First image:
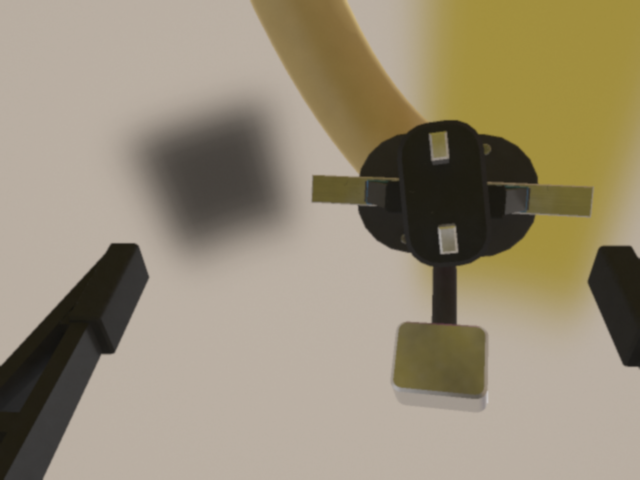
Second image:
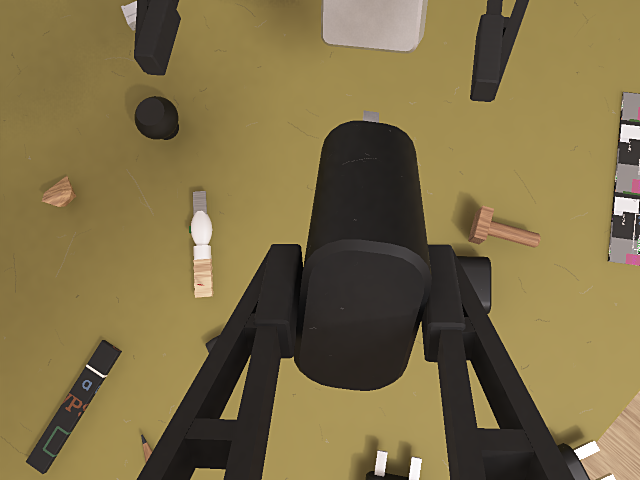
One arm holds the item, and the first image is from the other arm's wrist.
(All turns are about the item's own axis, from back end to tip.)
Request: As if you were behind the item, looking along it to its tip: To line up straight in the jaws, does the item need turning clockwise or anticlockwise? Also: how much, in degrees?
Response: 9° anticlockwise
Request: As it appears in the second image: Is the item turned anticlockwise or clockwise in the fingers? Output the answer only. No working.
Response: clockwise
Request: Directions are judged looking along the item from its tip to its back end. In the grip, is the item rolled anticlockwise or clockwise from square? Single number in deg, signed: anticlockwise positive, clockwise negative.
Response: +9
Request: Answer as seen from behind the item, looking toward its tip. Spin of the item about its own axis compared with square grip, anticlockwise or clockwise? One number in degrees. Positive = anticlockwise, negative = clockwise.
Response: -9
